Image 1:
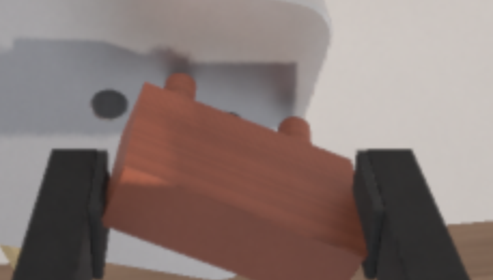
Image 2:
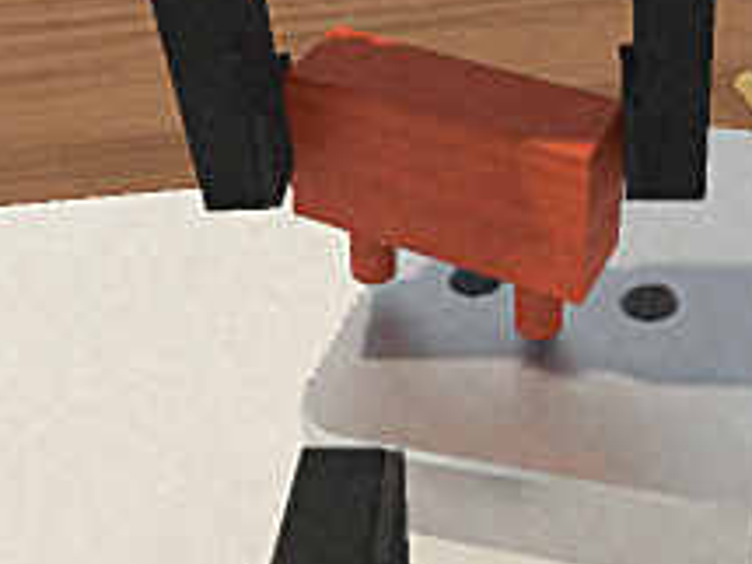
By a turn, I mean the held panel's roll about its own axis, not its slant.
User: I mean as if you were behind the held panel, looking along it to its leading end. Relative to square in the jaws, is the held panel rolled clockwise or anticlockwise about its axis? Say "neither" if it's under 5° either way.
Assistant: clockwise

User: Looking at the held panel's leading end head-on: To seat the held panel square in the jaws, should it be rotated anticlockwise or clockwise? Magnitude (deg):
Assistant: 21° clockwise

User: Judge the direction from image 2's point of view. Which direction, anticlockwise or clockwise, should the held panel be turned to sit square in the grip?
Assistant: anticlockwise

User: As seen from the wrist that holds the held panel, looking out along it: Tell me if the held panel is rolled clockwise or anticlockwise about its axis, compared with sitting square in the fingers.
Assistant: clockwise

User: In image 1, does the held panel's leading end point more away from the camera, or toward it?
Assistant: away
